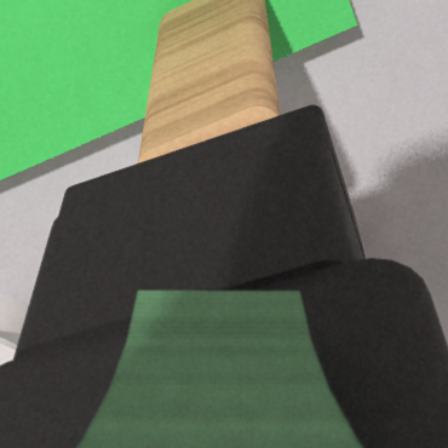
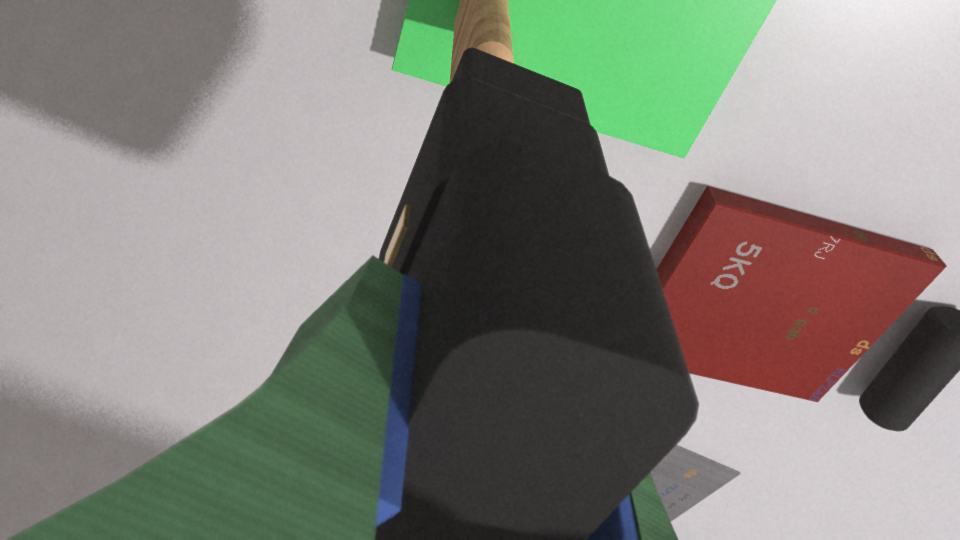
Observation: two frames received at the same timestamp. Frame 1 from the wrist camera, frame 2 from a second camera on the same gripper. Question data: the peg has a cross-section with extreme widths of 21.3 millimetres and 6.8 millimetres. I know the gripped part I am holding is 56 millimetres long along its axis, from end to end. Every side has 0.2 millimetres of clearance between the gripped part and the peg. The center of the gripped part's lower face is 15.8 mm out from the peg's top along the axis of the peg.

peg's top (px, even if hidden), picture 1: (208, 156)
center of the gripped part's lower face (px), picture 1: (212, 207)
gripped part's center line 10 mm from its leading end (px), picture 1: (211, 253)
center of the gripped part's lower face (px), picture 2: (481, 165)
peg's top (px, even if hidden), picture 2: (477, 108)
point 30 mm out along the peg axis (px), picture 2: (477, 213)
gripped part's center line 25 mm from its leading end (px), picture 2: (482, 275)
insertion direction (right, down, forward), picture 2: [0.00, -0.63, 0.78]
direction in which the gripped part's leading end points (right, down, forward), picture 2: [0.00, -0.63, 0.78]
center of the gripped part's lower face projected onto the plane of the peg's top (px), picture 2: (481, 115)
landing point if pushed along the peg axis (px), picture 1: (212, 146)
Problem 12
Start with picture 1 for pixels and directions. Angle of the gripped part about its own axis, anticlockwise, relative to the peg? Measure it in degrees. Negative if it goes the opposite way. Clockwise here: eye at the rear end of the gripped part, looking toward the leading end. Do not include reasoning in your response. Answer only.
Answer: -4
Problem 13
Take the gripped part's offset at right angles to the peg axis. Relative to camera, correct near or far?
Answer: Far
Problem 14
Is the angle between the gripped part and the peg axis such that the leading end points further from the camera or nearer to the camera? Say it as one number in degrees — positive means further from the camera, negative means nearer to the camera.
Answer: 0
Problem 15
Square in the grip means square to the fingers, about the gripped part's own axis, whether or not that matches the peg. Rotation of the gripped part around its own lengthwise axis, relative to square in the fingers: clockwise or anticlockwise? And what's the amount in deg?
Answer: 20 degrees anticlockwise
